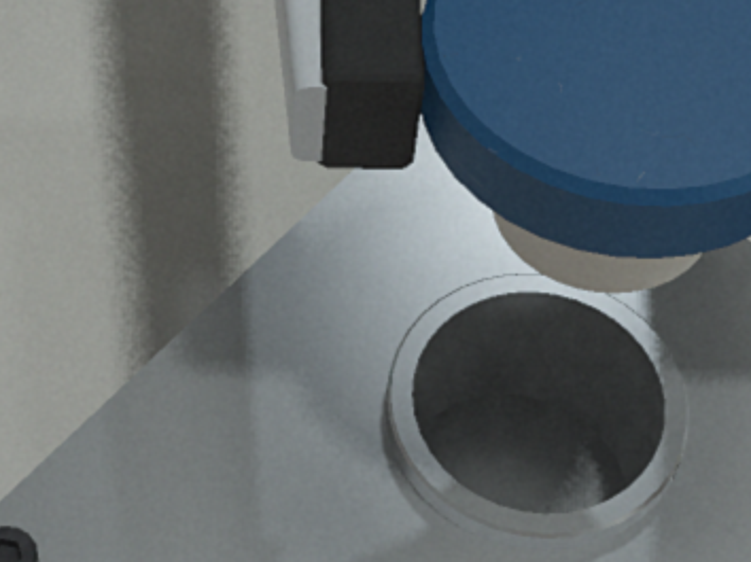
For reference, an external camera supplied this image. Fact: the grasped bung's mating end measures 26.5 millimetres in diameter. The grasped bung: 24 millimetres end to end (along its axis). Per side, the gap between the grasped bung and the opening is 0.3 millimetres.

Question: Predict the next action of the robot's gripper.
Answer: Tilt the grasped bung's back end 2.3° to the right and 2.9° nearer to the camera, pivoting on its leading end. Move the grasped bung 1.0 mm to the left and 5.0 mm nearer to the camera. Then push it straight in.
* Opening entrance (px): (538, 399)
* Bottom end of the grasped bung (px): (602, 202)
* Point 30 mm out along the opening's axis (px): (580, 245)
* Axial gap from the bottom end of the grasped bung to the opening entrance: 30.7 mm
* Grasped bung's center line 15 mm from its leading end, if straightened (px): (629, 107)
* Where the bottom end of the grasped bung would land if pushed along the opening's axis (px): (557, 362)
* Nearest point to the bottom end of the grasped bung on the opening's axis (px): (581, 241)
